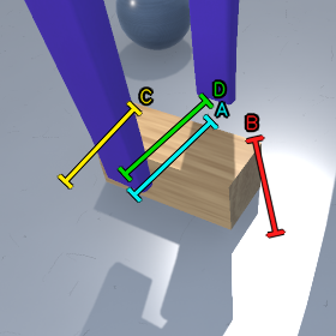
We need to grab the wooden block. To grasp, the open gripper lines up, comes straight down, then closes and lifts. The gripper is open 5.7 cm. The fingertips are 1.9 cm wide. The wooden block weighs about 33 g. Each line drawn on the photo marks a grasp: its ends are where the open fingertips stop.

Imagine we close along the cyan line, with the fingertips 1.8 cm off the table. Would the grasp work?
Yes
